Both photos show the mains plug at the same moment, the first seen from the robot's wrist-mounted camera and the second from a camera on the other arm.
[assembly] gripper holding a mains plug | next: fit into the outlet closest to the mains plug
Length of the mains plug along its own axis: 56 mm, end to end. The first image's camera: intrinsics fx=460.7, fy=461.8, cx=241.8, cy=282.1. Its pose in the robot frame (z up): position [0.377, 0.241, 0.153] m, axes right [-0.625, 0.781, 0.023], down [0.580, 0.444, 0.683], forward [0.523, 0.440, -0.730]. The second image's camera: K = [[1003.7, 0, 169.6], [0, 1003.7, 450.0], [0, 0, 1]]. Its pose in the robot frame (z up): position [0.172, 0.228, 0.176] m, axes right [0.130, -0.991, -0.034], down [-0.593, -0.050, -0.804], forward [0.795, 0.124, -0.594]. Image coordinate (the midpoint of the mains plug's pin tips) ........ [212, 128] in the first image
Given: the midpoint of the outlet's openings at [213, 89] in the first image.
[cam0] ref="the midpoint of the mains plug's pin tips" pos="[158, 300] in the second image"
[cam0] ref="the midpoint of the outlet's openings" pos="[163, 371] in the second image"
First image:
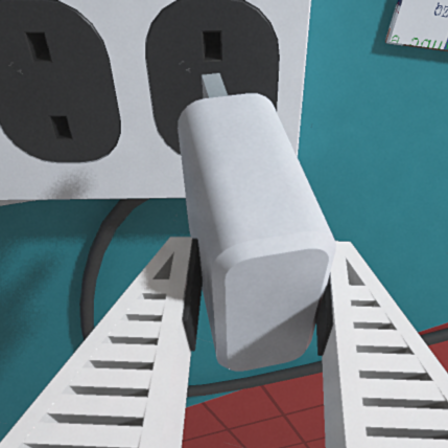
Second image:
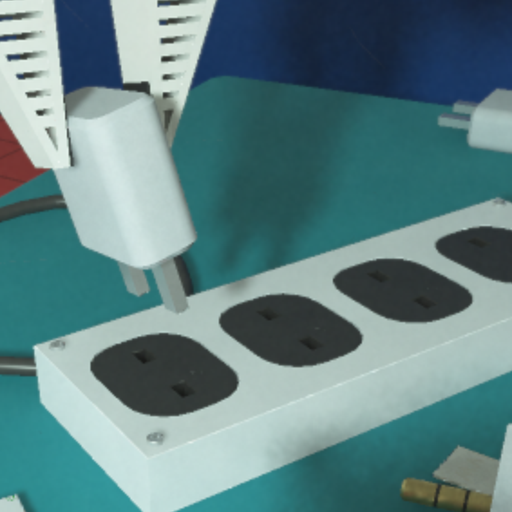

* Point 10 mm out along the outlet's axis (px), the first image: [213, 103]
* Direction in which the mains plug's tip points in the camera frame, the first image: [-0.22, -0.79, 0.58]
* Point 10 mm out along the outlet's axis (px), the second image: [162, 341]
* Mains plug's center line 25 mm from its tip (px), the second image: [129, 218]
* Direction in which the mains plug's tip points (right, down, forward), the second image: [0.30, 0.80, 0.52]
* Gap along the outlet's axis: 22.8 mm
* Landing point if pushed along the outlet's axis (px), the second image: [161, 370]
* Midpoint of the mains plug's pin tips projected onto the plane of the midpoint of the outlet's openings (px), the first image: [214, 92]
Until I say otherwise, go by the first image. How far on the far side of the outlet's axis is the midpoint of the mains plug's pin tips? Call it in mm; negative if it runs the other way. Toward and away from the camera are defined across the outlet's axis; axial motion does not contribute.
+1.0
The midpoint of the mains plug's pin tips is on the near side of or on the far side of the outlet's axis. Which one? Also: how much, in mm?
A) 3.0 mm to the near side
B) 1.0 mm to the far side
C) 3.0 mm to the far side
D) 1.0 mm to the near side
B
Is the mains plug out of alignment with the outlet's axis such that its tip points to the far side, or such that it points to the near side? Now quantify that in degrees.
9.5 deg to the near side
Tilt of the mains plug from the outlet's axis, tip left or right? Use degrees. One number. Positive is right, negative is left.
-12.4
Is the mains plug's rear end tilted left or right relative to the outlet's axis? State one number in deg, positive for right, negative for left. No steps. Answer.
+12.4
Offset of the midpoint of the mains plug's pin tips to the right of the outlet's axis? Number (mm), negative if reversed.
+0.3
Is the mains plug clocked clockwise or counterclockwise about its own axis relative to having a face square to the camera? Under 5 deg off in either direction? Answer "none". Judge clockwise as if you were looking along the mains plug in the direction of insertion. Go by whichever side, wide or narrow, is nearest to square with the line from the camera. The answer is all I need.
Clockwise
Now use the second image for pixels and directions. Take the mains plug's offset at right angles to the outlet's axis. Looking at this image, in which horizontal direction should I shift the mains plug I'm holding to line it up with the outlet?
To the right.
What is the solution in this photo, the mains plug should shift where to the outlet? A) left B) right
B
